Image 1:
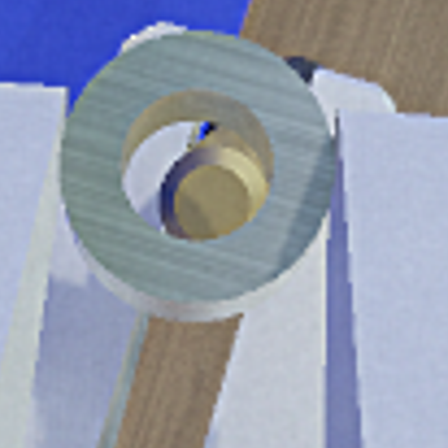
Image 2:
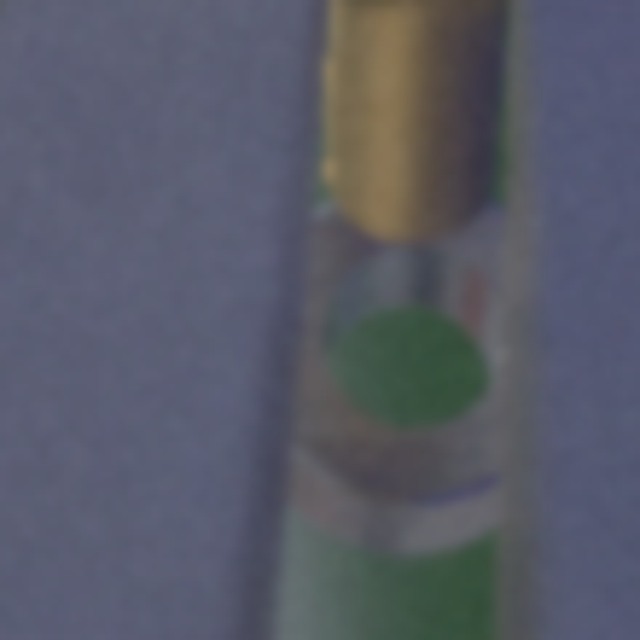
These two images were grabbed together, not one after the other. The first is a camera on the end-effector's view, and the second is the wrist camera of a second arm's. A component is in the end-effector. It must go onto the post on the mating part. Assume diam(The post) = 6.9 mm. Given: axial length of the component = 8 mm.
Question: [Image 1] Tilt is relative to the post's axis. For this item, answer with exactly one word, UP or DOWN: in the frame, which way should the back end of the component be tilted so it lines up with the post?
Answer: DOWN
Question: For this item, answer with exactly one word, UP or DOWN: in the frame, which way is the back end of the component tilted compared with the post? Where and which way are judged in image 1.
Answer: UP
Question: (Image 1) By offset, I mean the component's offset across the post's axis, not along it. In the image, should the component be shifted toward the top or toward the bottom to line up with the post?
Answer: Toward the bottom
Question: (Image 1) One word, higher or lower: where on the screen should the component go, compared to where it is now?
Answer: lower
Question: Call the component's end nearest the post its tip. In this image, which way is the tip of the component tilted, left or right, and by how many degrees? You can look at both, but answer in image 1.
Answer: Left, 6 degrees
